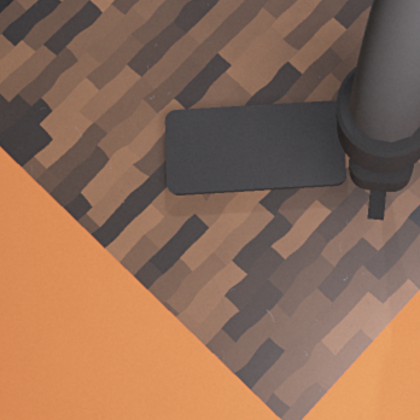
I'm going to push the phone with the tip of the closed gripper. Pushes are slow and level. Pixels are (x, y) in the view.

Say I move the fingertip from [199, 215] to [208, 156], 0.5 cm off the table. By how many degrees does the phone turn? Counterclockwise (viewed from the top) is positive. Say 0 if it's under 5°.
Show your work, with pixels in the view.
In the view, it goes mostly up.
The center of mass is at [255, 147].
The push's line passes left of the center of mass.
Pushing up, left of the center of mass, turns it clockwise.
Answer: -20
